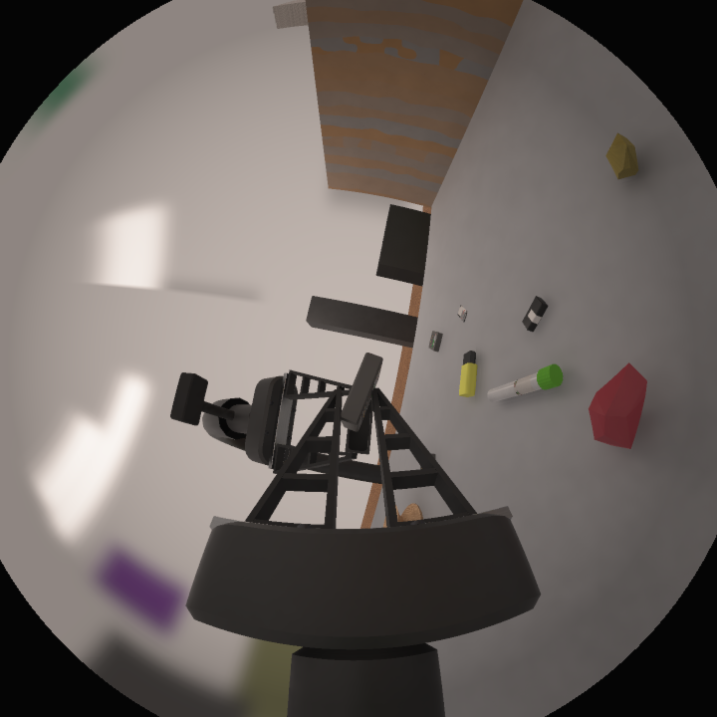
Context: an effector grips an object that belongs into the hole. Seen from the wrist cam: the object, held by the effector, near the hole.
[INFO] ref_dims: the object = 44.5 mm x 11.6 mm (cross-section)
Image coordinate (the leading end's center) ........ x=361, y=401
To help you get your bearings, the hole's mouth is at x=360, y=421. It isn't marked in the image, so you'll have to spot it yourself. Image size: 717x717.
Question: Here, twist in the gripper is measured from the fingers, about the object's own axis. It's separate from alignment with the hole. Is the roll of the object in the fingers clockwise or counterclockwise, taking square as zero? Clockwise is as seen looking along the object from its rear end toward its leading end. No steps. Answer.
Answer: Clockwise
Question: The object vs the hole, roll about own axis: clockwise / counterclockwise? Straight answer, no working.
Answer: Clockwise
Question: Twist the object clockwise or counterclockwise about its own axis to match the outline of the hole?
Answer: Counterclockwise
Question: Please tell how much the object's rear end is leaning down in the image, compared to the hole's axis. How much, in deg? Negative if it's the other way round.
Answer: 0
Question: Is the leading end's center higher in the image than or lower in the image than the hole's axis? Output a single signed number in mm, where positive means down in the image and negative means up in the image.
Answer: -10.7
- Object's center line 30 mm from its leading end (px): x=362, y=390
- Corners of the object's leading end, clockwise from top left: x=365, y=373, x=377, y=378, x=356, y=430, x=344, y=425
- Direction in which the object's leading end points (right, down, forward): [0.03, 0.37, 0.93]
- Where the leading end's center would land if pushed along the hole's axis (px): x=360, y=408
